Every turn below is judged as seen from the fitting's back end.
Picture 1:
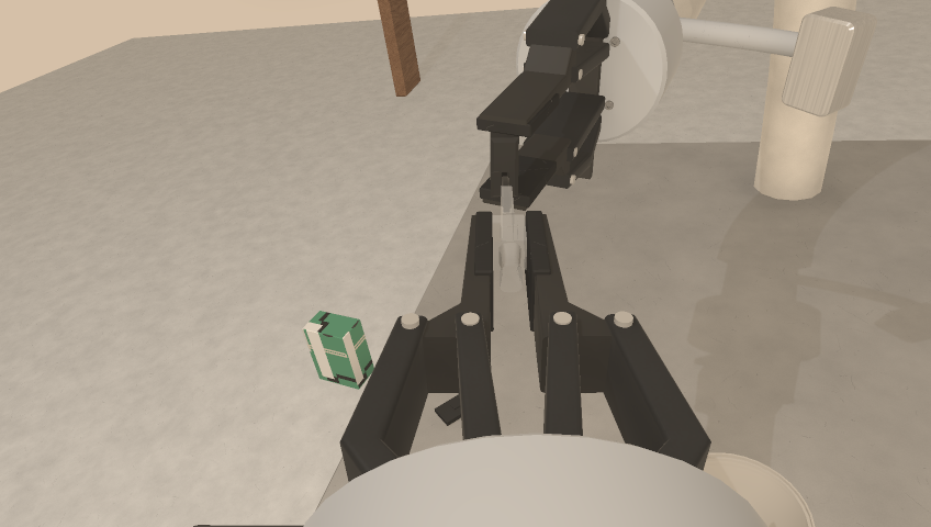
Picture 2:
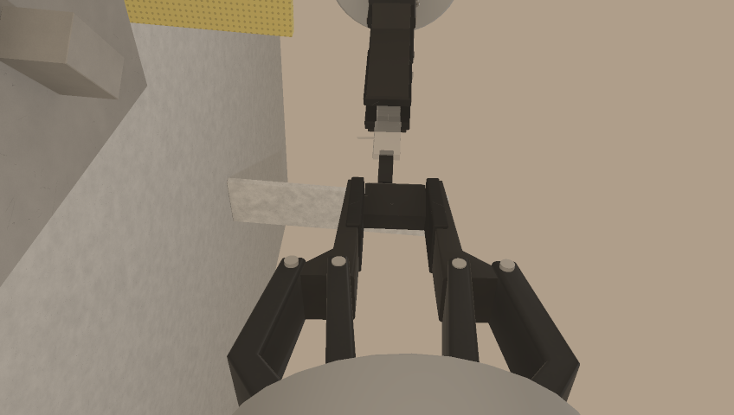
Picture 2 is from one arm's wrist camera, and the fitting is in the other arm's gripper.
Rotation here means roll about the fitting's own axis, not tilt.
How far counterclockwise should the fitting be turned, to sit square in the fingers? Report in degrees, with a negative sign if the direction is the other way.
0
